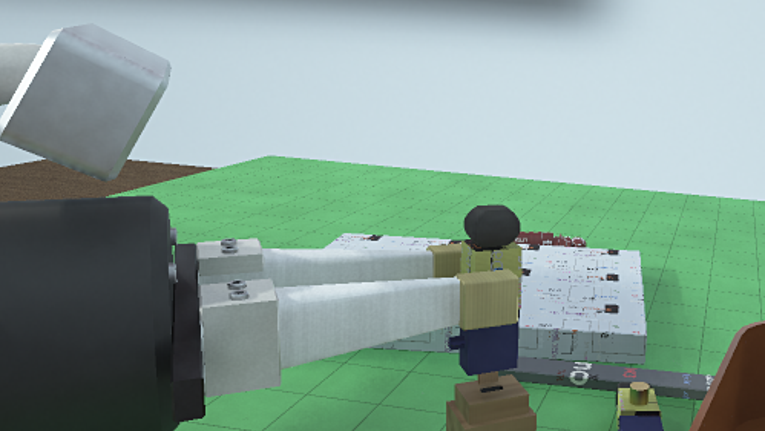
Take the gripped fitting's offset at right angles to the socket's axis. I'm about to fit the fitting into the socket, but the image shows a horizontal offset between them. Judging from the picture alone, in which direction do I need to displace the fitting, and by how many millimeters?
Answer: Right, 1.3 mm.

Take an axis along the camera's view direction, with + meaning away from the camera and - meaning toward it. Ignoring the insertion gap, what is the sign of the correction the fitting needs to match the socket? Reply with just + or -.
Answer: -

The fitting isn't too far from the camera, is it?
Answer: Yes, it is.
